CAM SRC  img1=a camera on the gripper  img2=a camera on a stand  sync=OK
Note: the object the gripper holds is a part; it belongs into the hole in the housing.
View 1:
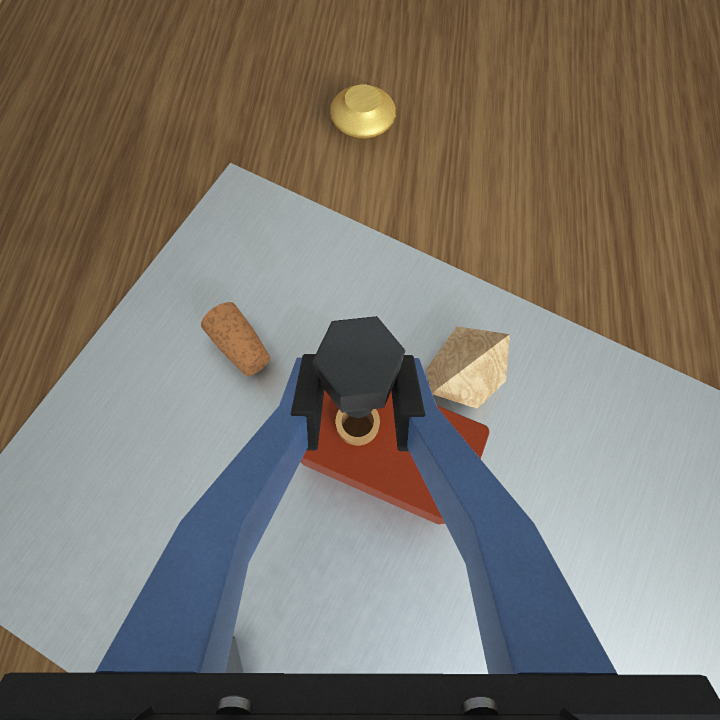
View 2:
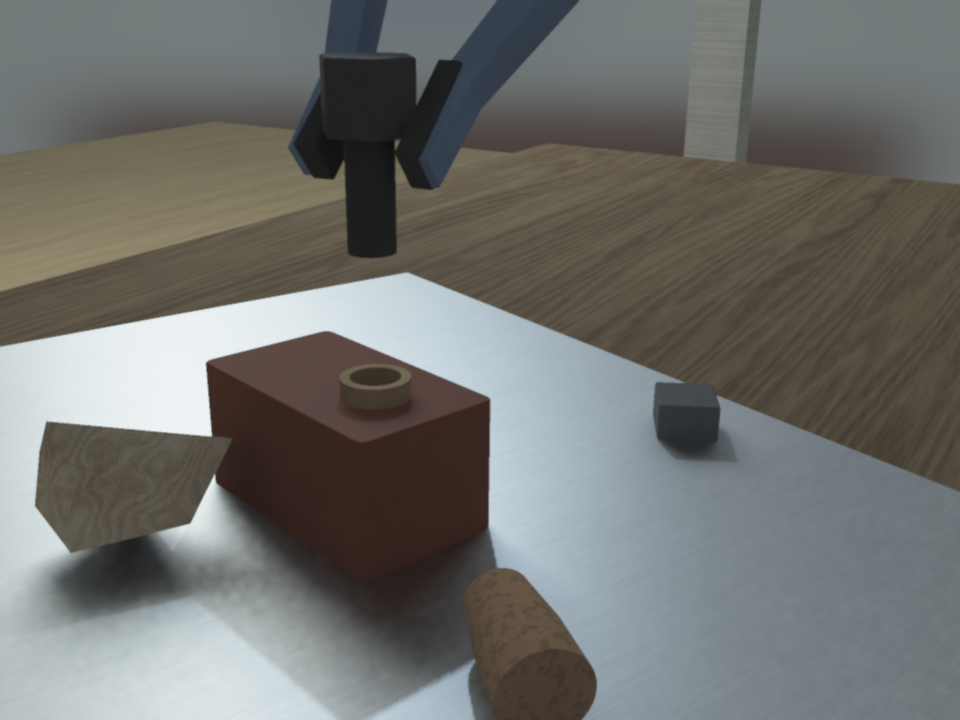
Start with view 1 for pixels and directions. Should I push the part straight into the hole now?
Yes. It's lined up and straight, so slide it straight in.
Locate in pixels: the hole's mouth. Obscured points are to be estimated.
(357, 421)
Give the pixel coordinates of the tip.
(358, 400)
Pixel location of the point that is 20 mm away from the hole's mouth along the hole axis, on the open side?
(357, 410)
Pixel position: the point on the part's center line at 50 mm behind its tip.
(359, 355)
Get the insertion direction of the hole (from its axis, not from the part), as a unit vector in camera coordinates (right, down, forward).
[-0.01, 0.33, 0.94]
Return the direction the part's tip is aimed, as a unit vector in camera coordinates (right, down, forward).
[-0.01, 0.33, 0.94]
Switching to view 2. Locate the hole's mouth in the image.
(375, 376)
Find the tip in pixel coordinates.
(372, 252)
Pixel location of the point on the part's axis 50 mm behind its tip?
(366, 57)
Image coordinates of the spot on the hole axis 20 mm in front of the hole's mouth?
(373, 307)
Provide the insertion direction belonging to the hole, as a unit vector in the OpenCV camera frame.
[-0.01, 0.94, 0.34]
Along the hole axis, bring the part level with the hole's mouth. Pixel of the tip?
(375, 376)
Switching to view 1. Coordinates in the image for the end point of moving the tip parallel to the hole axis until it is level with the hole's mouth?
(357, 420)
